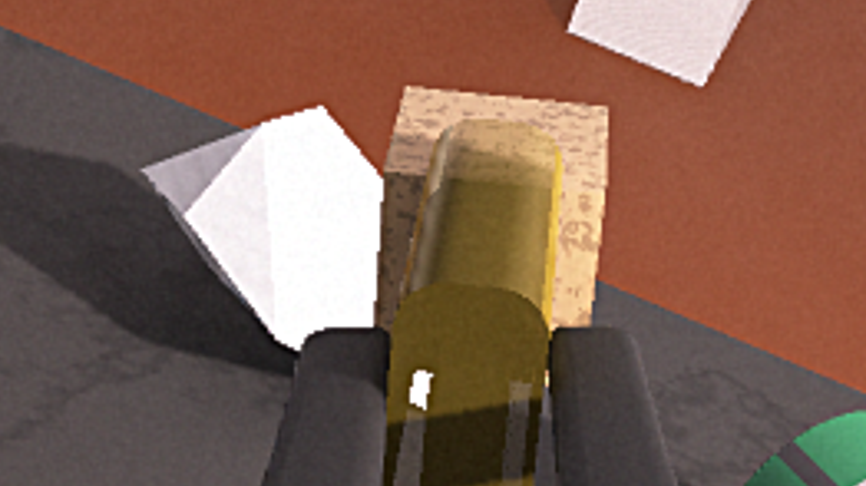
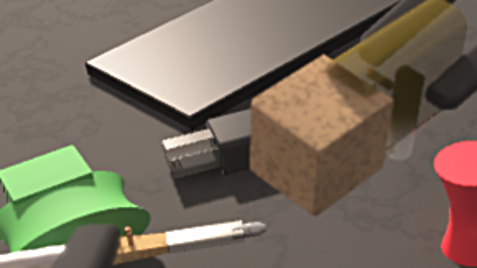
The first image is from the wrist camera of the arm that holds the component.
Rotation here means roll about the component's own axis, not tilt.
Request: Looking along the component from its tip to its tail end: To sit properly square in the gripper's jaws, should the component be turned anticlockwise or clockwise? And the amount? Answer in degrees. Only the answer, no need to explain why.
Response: clockwise, 5 degrees

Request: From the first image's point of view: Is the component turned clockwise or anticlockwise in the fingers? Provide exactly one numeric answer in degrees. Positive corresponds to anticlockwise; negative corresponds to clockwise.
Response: -5
